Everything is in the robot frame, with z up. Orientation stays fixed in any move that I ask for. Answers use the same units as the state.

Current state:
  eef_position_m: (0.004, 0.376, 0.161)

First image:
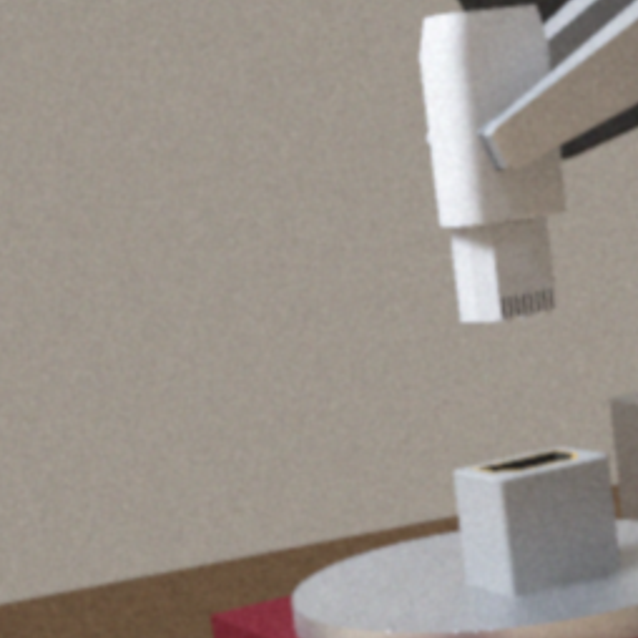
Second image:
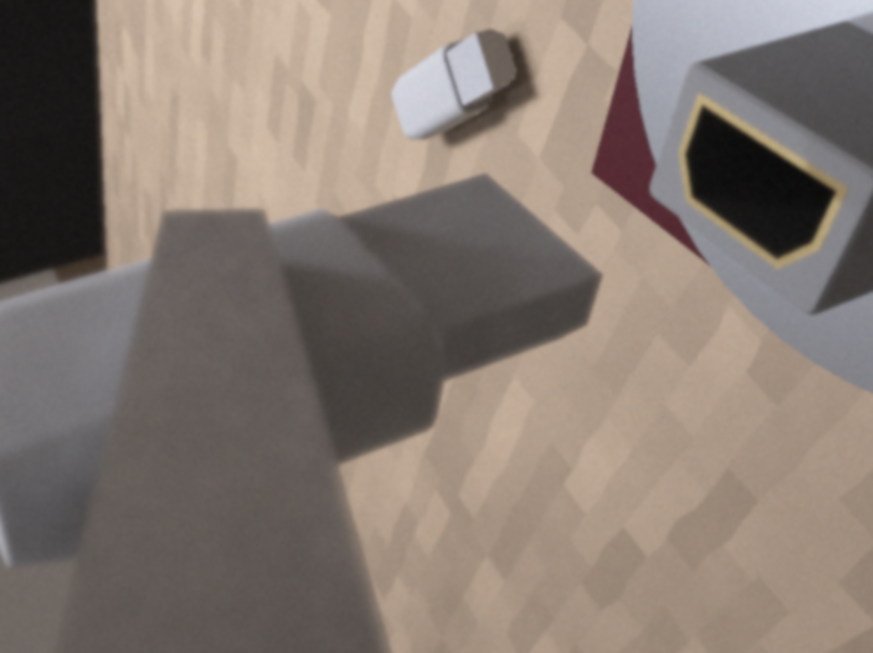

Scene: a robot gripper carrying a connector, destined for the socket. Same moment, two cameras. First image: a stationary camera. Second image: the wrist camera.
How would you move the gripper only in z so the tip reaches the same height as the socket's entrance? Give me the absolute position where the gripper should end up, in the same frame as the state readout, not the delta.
(0.004, 0.376, 0.135)
